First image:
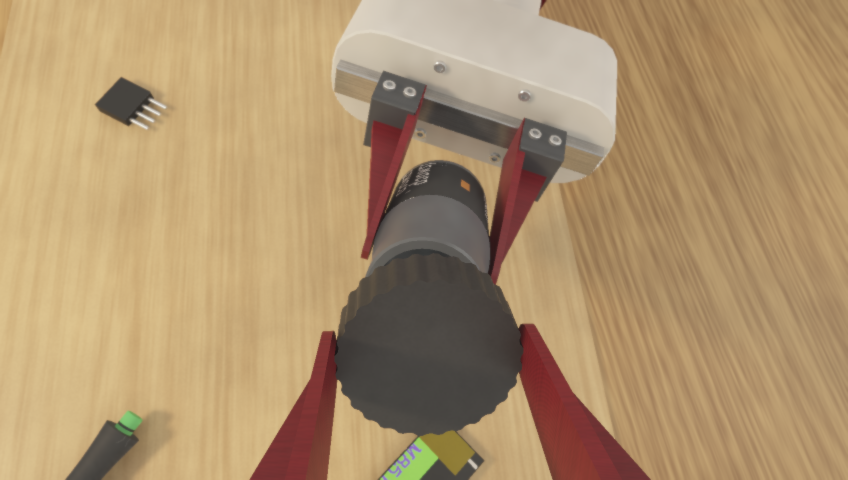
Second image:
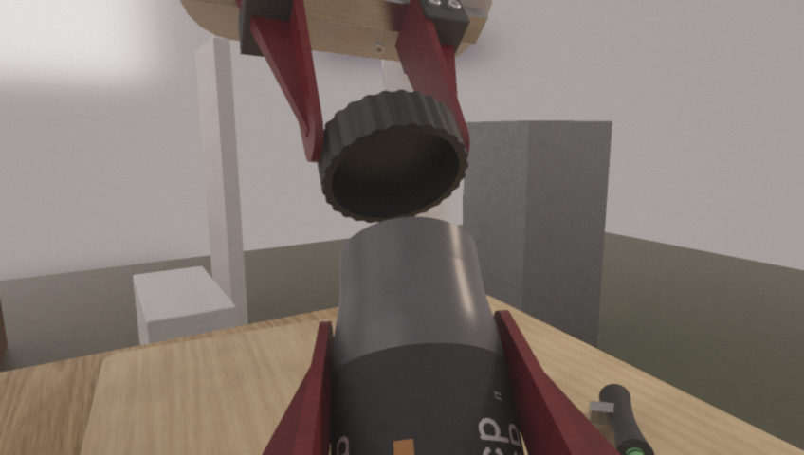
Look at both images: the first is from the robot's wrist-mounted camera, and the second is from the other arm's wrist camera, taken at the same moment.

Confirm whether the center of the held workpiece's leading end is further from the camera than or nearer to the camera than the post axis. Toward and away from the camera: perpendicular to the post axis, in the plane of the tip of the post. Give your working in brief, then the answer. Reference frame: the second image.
The second image: leading end at (396, 178), post at (407, 255)
The first image: leading end at (425, 331), post at (424, 295)
Let g be the gap along the axis, d the offset away from the second image's camera, and s the offset to the right in the second image
s ≈ -1.1 mm
In the second image it looks 21.9 mm out along the axis: 0.85 g - 0.53 d = 21.9
In the first image it looks 8.6 mm out along the axis: 0.49 g + 0.85 d - 0.19 s = 8.6
Solving: g = 23.5 mm, d = -3.7 mm
Final answer: nearer
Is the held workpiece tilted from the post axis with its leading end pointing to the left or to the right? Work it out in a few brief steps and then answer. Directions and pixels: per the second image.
Leading end at (396, 178)
10 mm back along its center line: (389, 153)
If it were straight, that would be at (394, 153)
The difference has a component of 5.0 px to the left
At about 3.41 px/mm, that's 5.0 / 3.41 = 1.5 mm
Its tail end leans asin(1.5 / 10) = 9° that way, so its leading end points to the right
Final answer: right
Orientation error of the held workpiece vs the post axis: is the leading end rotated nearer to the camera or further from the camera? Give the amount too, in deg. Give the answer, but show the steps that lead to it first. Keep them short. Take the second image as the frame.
Leading end at (396, 178)
10 mm back along its center line: (389, 153)
If it were straight, that would be at (394, 153)
The difference has a component of 0.8 px nearer to the camera
At about 2.37 px/mm, that's 0.8 / 2.37 = 0.3 mm
Its tail end leans asin(0.3 / 10) = 2° that way, so its leading end points further from the camera
Final answer: further, 2°
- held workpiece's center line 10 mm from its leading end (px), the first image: (428, 355)
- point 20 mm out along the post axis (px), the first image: (417, 333)
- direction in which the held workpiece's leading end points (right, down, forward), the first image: [-0.07, -0.41, 0.91]
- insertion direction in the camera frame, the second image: [0.07, 0.81, -0.58]
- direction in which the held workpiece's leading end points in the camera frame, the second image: [0.22, 0.81, -0.54]
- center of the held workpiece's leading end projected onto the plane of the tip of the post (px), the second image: (402, 248)
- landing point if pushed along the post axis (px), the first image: (432, 286)
